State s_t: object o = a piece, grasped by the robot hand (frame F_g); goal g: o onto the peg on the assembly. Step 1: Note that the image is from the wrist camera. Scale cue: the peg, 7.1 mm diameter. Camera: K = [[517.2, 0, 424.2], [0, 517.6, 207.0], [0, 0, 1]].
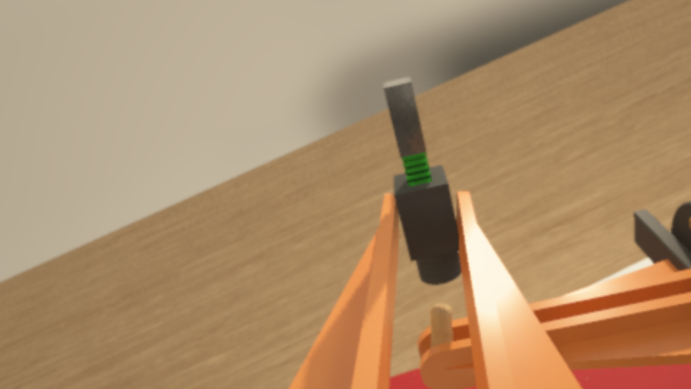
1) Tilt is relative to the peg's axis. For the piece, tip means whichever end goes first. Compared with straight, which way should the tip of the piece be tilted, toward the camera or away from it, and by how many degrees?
Away from the camera, 3.7°

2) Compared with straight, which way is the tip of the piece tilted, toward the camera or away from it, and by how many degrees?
Toward the camera, 3.7°

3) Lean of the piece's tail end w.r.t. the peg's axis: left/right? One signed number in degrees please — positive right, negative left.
-10.5

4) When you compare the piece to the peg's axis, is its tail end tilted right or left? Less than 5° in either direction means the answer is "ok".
Left

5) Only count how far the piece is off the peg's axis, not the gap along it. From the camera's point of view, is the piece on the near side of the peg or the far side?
The far side.
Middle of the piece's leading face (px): [441, 273]
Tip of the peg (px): [441, 307]
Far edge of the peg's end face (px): [441, 303]
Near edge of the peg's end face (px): [441, 312]
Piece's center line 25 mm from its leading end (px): [425, 204]
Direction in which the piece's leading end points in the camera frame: [0.21, 0.90, 0.37]
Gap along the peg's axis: 8 mm
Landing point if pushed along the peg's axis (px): [441, 294]
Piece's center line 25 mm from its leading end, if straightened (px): [439, 204]
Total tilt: 11.1°
